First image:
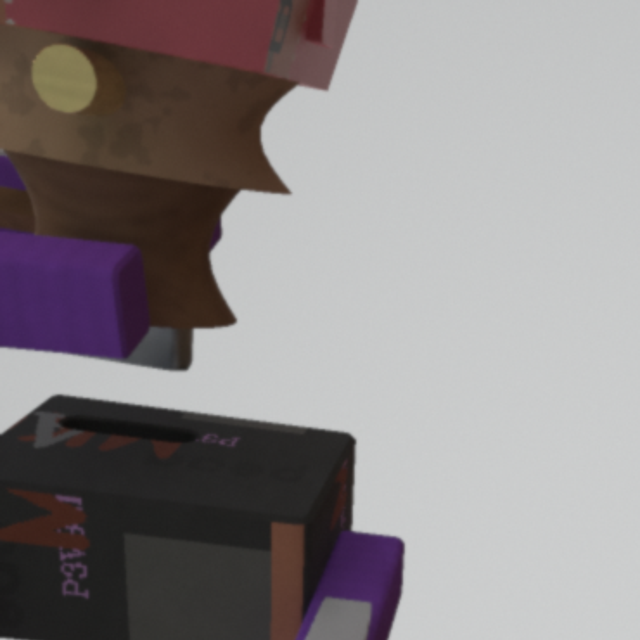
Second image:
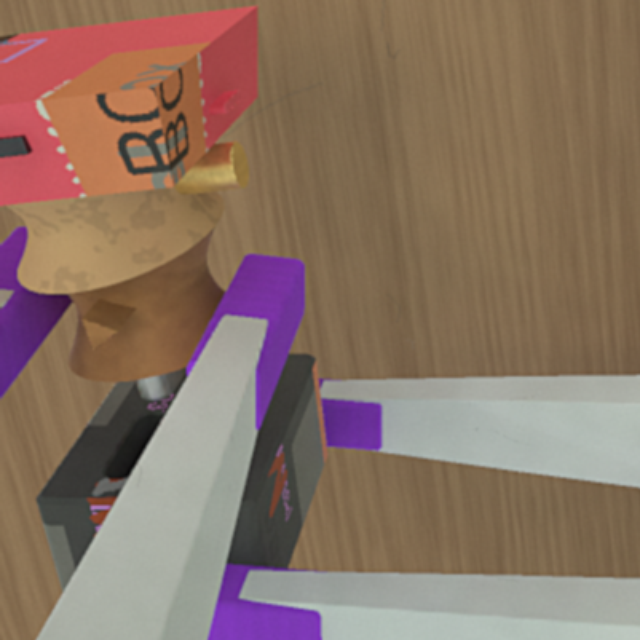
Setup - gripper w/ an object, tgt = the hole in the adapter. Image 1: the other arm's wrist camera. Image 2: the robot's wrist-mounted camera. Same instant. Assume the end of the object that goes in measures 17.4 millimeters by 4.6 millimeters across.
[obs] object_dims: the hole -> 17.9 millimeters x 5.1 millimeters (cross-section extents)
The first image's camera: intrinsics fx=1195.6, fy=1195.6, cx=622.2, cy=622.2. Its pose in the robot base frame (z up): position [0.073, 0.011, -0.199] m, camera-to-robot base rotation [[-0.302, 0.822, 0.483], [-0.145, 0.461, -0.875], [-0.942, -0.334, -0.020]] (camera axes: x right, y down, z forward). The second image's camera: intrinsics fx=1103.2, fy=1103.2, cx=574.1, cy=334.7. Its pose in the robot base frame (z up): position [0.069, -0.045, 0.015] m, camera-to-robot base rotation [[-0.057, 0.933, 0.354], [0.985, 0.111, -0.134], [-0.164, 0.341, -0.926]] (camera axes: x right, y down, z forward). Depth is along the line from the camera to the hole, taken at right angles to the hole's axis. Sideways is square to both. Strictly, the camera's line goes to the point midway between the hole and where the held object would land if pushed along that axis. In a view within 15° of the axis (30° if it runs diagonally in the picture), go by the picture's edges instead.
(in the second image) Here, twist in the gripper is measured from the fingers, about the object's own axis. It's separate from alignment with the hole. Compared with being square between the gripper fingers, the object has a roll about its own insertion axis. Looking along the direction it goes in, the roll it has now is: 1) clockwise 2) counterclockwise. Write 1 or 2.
1
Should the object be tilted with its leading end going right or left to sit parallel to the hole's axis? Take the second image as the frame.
left
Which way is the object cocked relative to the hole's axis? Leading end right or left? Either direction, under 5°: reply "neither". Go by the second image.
right
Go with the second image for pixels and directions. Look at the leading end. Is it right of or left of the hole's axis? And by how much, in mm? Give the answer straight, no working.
right, 7.1 mm
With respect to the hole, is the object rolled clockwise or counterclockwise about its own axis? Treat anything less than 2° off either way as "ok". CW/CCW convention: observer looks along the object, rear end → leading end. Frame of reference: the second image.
ok
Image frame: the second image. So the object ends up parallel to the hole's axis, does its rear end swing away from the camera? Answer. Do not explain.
no
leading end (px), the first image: (121, 359)
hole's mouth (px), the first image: (129, 429)
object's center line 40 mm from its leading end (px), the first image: (131, 14)
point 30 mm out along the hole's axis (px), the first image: (118, 202)
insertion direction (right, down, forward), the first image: [-0.14, 0.87, 0.47]
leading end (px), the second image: (172, 373)
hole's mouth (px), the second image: (137, 443)
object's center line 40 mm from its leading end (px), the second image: (89, 123)
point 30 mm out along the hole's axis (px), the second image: (99, 274)
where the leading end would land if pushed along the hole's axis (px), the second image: (184, 437)
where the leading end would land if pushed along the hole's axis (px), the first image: (126, 448)
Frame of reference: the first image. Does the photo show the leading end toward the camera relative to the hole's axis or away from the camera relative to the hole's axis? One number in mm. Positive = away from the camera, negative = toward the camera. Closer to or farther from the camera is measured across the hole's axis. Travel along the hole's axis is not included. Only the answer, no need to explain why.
-7.2
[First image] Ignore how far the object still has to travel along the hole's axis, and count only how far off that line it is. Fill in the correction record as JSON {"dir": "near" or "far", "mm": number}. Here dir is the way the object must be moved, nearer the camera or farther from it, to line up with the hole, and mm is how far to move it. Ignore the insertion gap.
{"dir": "far", "mm": 7.2}
